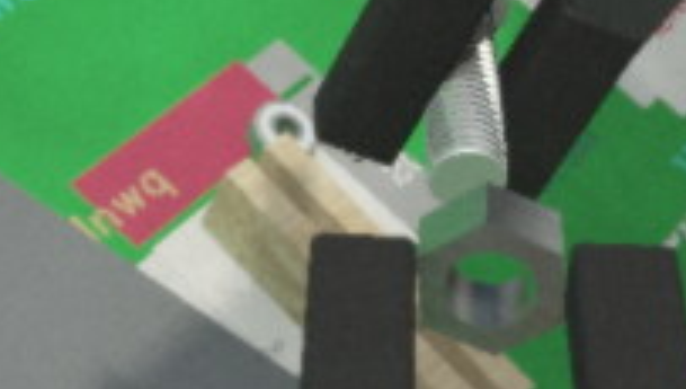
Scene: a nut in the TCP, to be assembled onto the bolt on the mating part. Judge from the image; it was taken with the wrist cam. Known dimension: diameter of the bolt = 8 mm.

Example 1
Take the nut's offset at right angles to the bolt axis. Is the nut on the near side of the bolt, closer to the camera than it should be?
Yes

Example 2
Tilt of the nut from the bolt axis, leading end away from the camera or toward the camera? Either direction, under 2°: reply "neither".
away

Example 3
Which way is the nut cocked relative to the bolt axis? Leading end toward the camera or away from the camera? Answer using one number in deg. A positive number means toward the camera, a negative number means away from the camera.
-9

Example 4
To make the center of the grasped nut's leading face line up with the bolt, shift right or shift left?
left

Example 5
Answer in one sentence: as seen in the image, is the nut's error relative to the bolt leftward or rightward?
Its error is rightward.

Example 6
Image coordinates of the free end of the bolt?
(467, 180)

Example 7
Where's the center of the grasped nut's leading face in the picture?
(492, 246)

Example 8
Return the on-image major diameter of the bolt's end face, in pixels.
79 px

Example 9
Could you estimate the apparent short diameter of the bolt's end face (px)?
59 px

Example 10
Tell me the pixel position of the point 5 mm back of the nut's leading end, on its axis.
(490, 279)

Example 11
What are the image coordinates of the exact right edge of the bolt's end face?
(507, 177)

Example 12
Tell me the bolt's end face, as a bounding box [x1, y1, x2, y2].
[428, 150, 506, 209]

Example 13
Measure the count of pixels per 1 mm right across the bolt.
10.4

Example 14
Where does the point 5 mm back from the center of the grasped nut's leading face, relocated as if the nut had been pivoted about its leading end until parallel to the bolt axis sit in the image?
(495, 285)

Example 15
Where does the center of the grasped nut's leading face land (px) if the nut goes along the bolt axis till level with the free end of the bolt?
(485, 165)
